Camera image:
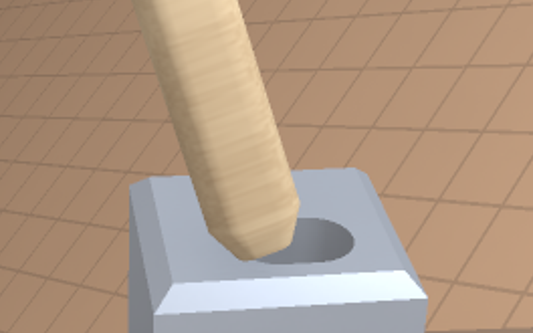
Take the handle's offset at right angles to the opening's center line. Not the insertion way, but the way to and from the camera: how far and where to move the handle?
4 mm farther from the camera
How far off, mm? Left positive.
3 mm
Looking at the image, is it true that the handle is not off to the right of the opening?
Yes
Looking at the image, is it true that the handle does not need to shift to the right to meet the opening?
No
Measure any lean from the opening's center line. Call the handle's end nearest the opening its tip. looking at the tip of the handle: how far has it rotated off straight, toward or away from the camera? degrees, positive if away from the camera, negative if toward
-8°
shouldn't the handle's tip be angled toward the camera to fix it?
no
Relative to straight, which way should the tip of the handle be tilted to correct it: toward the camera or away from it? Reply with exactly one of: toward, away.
away
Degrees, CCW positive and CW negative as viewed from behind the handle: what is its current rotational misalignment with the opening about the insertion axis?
4°
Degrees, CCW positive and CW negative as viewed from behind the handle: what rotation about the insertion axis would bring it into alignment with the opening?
-4°
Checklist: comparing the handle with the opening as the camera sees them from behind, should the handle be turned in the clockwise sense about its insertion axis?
Yes
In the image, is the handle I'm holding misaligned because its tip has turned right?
Yes
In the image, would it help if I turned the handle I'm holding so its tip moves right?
No
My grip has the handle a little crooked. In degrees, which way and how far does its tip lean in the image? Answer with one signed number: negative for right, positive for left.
-19°
